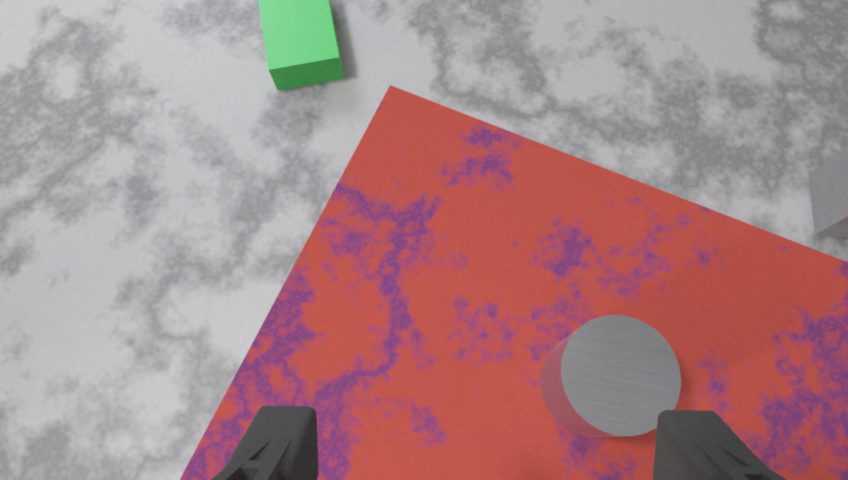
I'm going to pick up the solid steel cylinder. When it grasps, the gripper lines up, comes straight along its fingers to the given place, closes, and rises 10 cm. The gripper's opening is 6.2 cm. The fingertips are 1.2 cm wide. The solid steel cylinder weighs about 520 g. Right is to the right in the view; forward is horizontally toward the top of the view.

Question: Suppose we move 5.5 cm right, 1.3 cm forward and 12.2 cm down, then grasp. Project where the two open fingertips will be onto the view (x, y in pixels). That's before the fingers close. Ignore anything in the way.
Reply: [520, 404] and [684, 406]

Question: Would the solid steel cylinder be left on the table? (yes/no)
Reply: no
